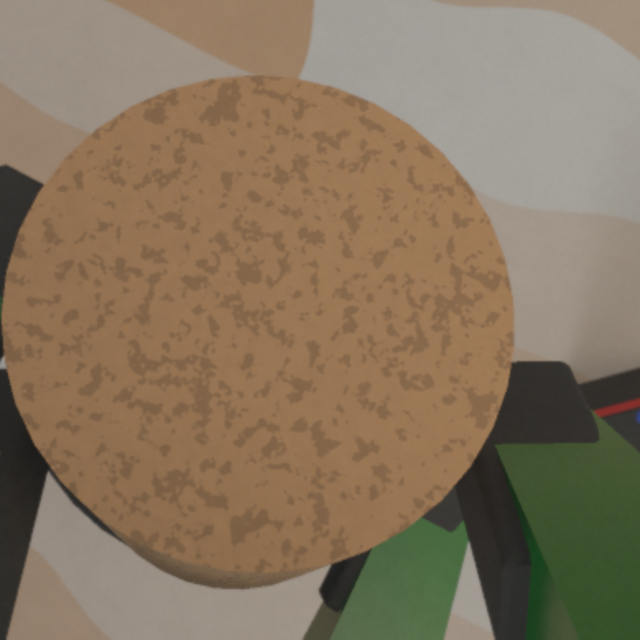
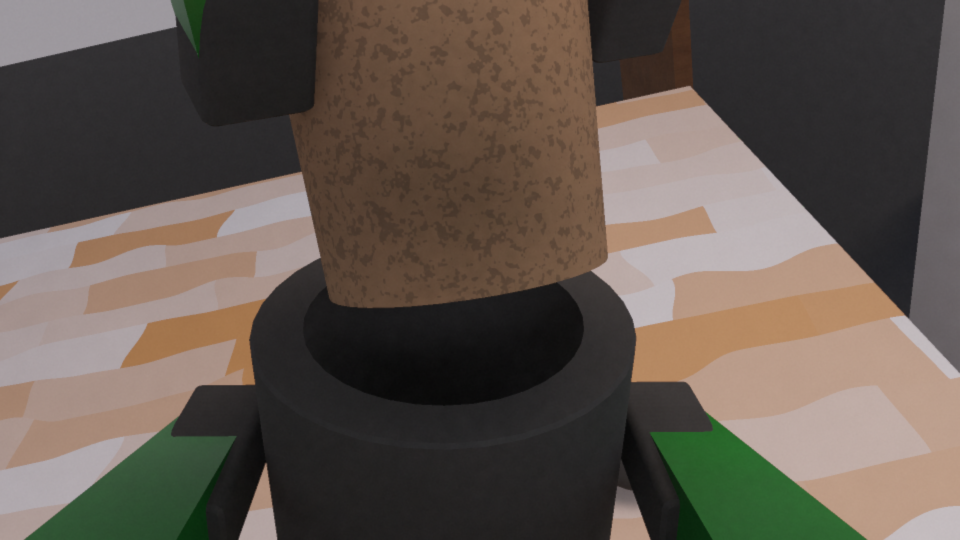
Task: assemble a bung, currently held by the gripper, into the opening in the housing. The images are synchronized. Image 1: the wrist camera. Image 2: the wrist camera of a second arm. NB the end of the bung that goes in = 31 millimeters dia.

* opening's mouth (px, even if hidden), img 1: (236, 360)
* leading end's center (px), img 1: (237, 428)
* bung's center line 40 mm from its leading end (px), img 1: (259, 320)
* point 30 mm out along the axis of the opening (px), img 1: (233, 427)
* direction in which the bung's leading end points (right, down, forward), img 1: [-0.08, 0.34, 0.94]
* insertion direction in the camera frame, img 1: [-0.04, -0.05, 1.00]
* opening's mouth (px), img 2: (444, 317)
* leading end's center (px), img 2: (468, 274)
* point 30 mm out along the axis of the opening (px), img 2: (443, 55)
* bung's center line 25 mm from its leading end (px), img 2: (432, 32)
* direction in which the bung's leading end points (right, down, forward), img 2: [0.15, 0.98, 0.14]
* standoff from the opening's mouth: 8.1 mm
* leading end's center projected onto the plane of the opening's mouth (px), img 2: (467, 338)
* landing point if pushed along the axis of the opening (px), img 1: (238, 409)
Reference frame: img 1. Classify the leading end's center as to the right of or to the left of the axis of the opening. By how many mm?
right, 0.2 mm
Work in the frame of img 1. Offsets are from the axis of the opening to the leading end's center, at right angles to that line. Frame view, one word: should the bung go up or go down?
up
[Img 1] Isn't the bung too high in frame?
No
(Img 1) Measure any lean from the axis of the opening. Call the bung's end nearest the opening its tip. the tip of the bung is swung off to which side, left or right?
left
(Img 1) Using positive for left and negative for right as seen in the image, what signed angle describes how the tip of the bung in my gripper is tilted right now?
2°
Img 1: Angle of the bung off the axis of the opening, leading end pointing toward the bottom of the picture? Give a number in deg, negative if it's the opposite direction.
23
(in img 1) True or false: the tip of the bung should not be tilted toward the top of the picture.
False
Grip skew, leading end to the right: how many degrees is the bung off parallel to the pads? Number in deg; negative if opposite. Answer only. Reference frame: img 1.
-3
